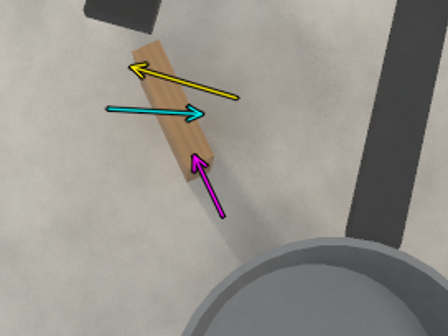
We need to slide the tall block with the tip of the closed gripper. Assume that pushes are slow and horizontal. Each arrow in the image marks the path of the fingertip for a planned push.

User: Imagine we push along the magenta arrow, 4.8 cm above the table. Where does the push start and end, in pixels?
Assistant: From (222, 216) to (194, 156)

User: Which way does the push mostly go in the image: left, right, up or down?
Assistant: up

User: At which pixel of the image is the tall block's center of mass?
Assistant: (173, 116)

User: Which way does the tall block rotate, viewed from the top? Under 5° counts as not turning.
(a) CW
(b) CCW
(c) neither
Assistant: c
